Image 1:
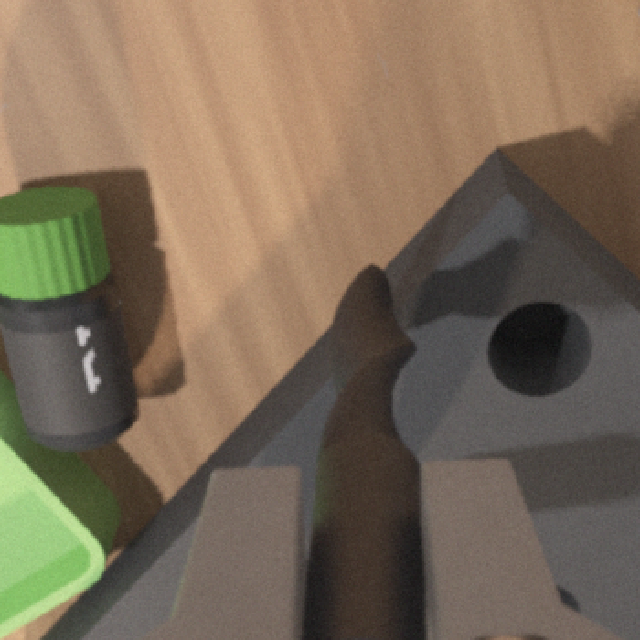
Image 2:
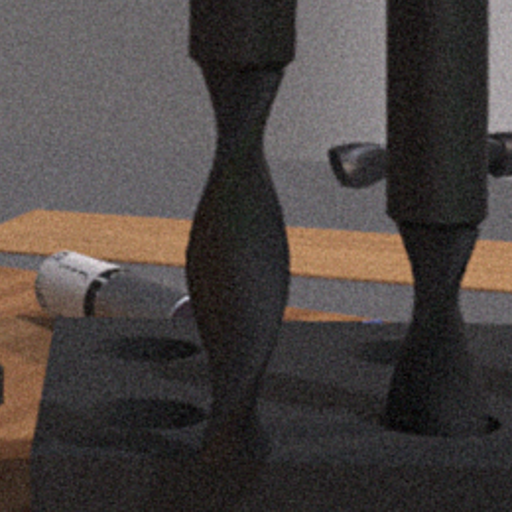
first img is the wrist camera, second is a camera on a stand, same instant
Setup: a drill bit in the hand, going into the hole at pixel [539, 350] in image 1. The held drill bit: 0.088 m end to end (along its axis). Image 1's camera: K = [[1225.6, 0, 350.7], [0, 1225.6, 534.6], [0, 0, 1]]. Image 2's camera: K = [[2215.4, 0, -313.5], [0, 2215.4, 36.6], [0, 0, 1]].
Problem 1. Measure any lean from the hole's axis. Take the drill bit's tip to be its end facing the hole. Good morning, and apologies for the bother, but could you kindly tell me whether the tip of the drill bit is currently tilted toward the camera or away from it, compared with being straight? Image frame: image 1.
Toward
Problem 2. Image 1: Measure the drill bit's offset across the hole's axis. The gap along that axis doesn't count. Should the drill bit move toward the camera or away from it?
away
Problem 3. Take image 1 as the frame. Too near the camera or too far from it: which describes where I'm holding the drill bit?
Too near the camera.
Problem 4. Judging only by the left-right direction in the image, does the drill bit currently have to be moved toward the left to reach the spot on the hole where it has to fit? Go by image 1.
No
